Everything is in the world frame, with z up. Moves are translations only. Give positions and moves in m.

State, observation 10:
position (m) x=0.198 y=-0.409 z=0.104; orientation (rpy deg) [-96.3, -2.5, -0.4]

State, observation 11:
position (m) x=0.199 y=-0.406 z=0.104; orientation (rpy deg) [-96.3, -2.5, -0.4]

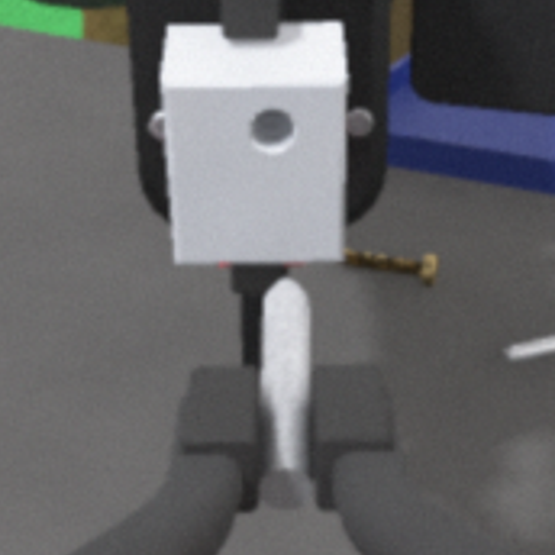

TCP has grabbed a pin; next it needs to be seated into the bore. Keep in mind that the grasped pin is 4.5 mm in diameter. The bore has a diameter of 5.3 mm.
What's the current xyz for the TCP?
x=0.199 y=-0.406 z=0.104
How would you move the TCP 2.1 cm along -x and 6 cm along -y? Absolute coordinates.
x=0.178 y=-0.466 z=0.104
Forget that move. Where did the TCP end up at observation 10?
x=0.198 y=-0.409 z=0.104
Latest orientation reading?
[-96.3, -2.5, -0.4]
